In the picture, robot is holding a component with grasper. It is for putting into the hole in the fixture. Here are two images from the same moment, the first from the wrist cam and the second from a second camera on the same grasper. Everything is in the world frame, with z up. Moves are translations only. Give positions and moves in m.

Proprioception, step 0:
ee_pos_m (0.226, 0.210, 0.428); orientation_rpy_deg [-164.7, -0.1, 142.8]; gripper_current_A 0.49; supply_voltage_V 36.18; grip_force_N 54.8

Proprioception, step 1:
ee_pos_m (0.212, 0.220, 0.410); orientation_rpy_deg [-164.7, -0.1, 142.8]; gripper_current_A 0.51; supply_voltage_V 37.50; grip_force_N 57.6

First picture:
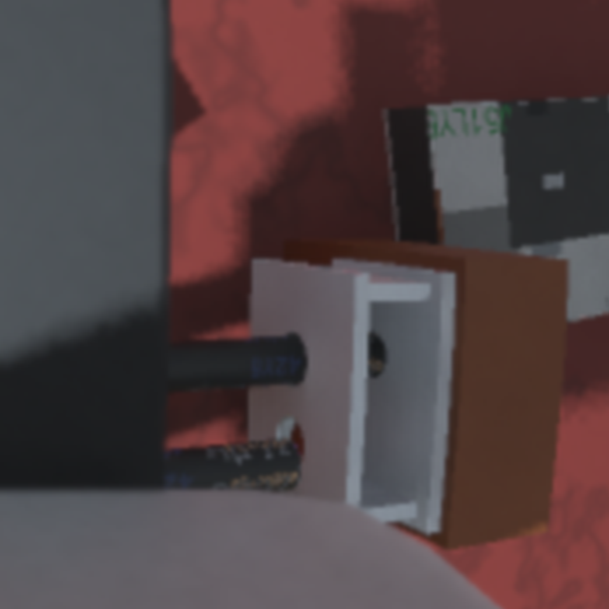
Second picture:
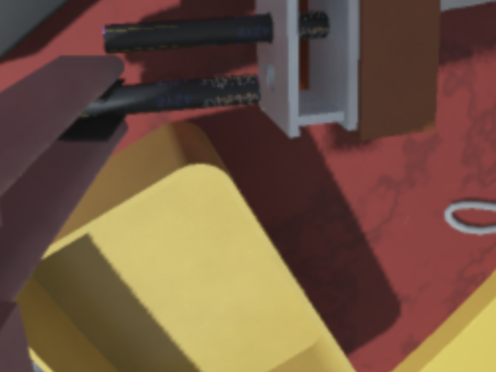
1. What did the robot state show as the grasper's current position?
(0.212, 0.220, 0.410)
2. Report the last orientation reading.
[-164.7, -0.1, 142.8]
